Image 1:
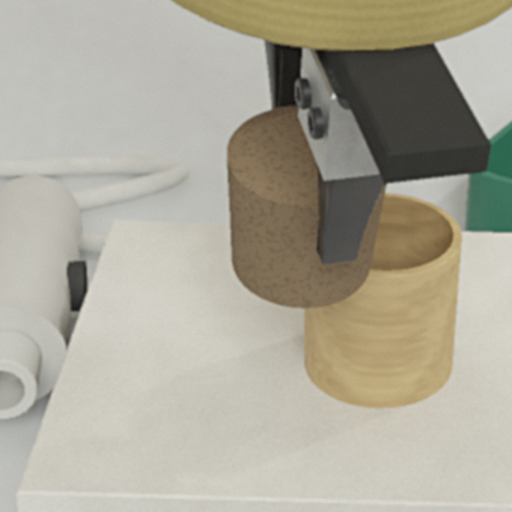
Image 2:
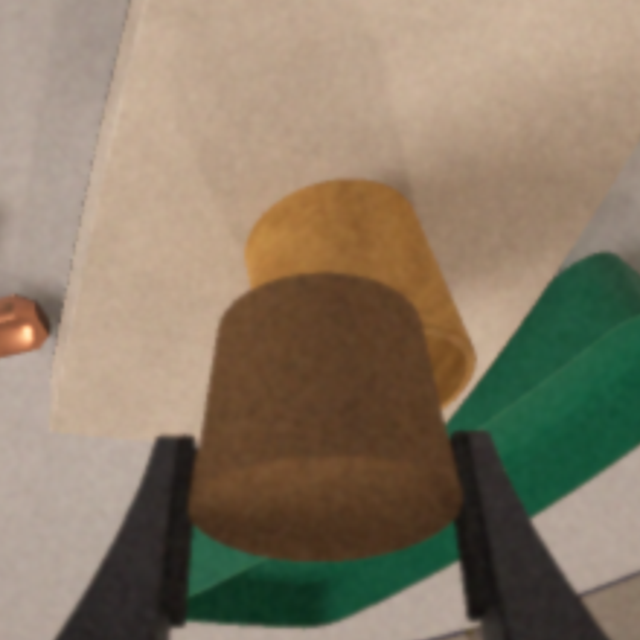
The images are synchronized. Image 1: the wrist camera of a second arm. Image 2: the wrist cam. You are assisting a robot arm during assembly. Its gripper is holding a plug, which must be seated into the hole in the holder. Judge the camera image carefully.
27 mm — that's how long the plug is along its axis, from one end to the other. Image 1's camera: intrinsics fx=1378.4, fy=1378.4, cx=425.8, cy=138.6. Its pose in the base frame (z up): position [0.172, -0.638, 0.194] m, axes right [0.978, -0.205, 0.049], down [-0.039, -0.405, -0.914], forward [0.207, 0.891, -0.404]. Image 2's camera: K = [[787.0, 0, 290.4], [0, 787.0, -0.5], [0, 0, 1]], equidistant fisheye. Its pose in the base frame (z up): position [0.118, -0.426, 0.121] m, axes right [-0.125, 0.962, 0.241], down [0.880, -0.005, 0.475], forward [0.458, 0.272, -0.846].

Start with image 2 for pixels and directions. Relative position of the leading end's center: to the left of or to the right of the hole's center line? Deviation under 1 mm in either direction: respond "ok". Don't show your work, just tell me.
left

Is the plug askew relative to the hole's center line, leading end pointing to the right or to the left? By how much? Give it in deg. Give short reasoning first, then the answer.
Leading end at (320, 338)
20 mm back along its center line: (324, 466)
If it were straight, that would be at (352, 463)
The difference has a component of 28.2 px to the left
At about 8.4 px/mm, that's 28.2 / 8.4 = 3.4 mm
Its back end leans asin(3.4 / 20) = 10° that way, so its leading end points to the right
Answer: right, 10 degrees

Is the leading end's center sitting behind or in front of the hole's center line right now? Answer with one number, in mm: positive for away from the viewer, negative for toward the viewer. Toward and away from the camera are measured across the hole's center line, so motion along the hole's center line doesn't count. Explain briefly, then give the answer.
Image 2: leading end at (320, 338), hole at (377, 391)
Image 1: leading end at (301, 259), hole at (383, 231)
Let g be the gap along the axis, d the offset away from image 2's camera, and s the offset to the right in image 2
s ≈ -6.0 mm
In image 2 it looks -9.2 mm out along the axis: 0.85 g + 0.52 d + 0.01 s = -9.2
In image 1 it looks -16.3 mm across the axis (right is positive): 0.86 d - 0.5 s = -16.3
Solving: g = 3.0 mm, d = -22.4 mm
Answer: -22.4

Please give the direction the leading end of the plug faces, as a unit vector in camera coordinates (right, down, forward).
[0.00, -0.48, 0.88]

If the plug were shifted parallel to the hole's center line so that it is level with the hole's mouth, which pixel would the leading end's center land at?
(315, 322)

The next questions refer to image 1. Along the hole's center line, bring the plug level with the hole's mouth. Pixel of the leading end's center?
(301, 271)
